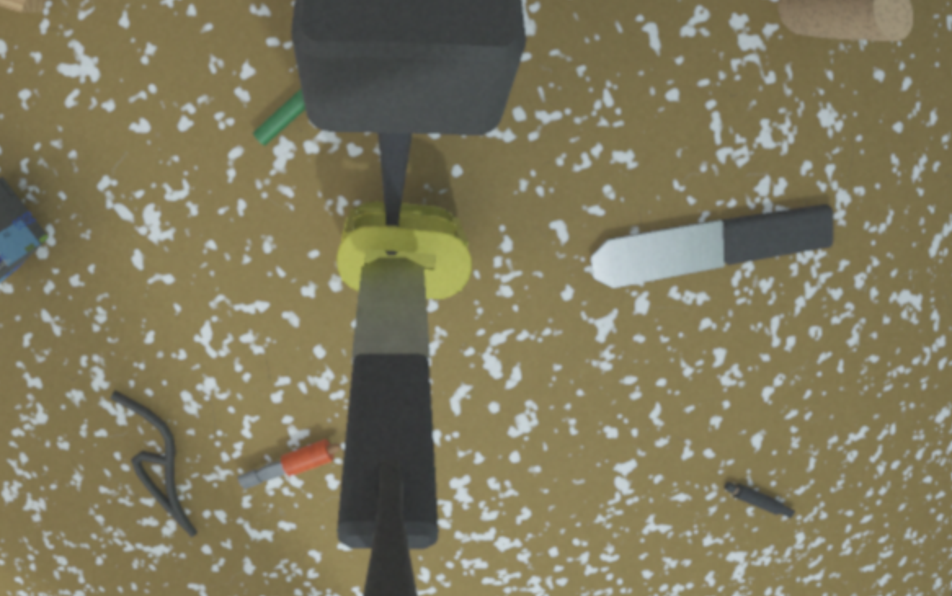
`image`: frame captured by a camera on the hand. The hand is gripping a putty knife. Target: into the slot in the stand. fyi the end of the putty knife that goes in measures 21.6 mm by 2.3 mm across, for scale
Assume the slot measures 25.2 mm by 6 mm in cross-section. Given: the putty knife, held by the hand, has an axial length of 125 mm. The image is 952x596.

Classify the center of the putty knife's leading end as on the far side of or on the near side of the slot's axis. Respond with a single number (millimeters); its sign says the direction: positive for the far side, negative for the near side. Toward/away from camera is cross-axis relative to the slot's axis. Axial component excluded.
-0.4

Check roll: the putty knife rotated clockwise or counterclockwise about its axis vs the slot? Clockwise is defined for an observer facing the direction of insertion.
counterclockwise

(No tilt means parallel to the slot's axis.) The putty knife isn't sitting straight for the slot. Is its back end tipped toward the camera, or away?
Away

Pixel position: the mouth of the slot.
[400, 259]

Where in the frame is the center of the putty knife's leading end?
[392, 258]

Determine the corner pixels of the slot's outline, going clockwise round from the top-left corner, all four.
[365, 248], [436, 254], [434, 270], [364, 264]

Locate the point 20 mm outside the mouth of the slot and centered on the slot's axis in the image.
[401, 278]

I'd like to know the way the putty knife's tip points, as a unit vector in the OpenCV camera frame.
[0.01, -0.64, 0.77]

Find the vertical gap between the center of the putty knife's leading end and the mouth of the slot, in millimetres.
0.3

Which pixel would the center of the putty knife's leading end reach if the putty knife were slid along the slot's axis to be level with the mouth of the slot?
[392, 258]
